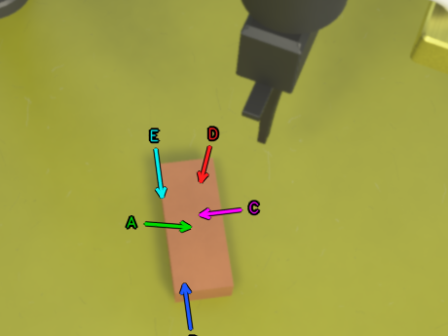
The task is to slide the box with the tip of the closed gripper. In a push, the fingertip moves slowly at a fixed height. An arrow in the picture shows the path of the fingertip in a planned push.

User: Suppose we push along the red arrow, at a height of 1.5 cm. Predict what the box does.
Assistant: It slides along with almost no turn.
